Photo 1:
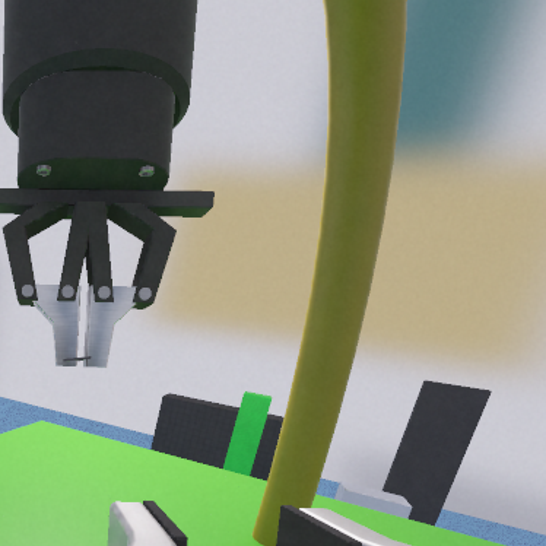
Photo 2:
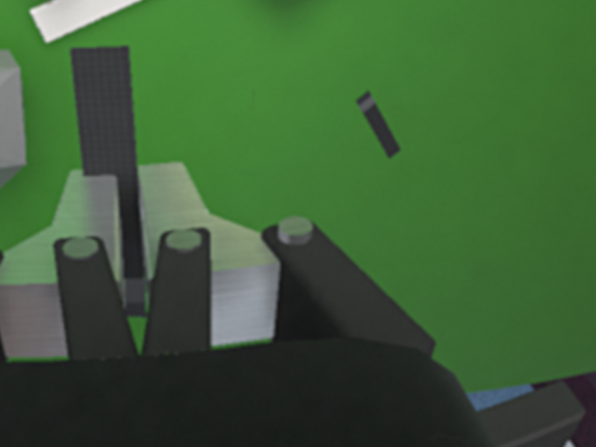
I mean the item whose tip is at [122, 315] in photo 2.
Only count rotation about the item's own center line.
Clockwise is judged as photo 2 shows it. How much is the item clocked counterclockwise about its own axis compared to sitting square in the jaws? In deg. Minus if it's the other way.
-7.5
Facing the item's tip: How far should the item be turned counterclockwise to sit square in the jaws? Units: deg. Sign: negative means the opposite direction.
-7.5
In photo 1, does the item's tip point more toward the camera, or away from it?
Toward
